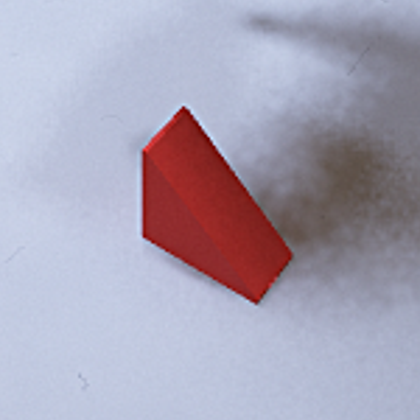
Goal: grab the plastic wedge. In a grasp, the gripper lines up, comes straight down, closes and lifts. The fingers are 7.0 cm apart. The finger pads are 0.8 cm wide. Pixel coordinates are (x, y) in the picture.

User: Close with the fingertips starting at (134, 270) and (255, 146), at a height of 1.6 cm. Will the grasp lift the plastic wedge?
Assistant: Yes
